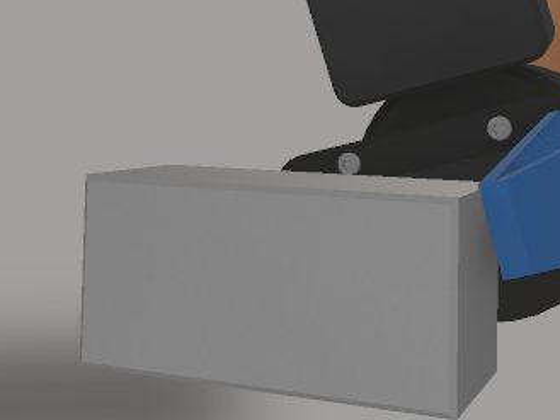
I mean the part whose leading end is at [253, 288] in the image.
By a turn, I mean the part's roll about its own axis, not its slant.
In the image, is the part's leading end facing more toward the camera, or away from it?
Toward

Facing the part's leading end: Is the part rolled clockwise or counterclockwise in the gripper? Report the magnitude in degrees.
Clockwise, 15°

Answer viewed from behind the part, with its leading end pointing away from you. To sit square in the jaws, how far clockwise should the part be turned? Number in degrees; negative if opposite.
15

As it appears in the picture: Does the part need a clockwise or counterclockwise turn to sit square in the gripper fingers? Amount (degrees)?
Counterclockwise, 15°
